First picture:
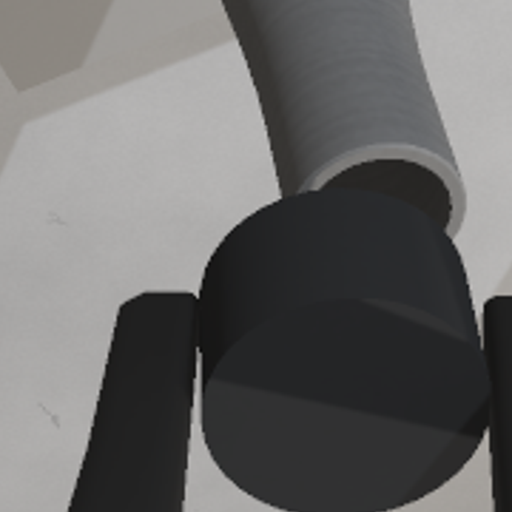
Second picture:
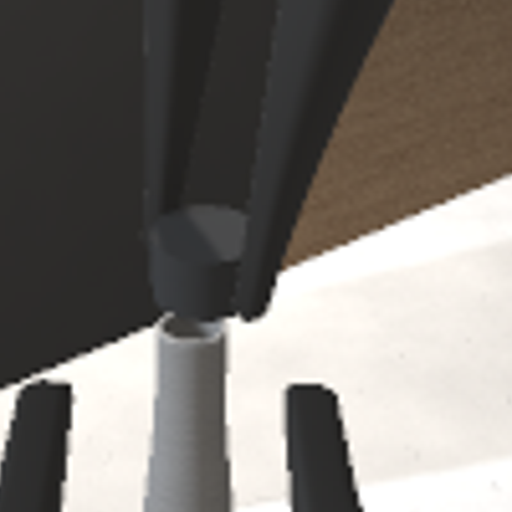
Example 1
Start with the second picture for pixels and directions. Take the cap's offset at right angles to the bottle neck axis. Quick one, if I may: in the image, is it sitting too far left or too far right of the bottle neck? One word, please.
right

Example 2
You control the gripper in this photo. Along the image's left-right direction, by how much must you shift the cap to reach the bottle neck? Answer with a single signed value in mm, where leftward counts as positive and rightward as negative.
+2.4 mm

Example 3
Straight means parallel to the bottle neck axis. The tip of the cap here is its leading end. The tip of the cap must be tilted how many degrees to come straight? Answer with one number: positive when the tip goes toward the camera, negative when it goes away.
+8°

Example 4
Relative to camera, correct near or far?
Far

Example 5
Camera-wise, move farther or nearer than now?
Farther
